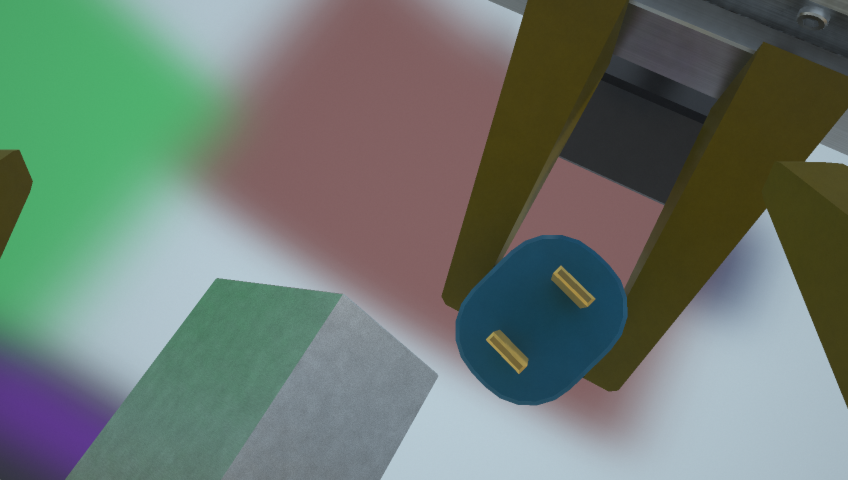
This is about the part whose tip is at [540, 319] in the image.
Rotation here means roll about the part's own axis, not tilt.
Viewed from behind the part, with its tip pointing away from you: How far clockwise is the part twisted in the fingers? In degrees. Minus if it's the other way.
-18
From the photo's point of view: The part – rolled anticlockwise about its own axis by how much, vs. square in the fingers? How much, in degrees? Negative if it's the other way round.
-18
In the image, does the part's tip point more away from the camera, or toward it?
Toward
